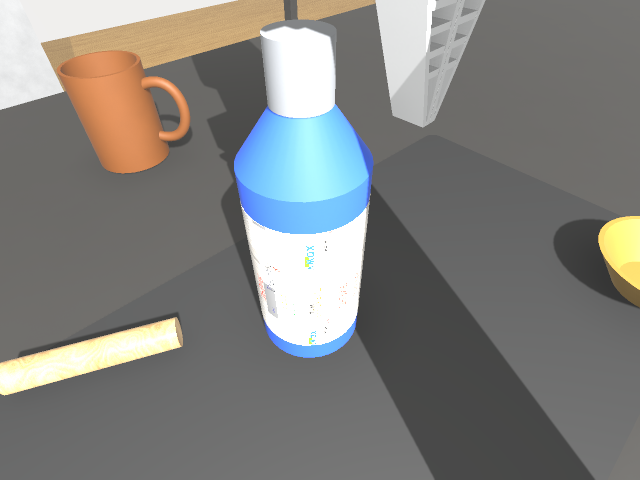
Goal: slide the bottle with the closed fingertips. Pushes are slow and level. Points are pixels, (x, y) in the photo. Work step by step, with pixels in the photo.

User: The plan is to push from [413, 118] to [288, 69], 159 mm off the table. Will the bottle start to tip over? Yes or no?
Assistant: Center of mass: [307, 239]
The push is 159 mm up, and the edge of the base is 32 mm past the center of mass.
Tipping takes table friction over about 0.2, and most tables have more.
Answer: Yes
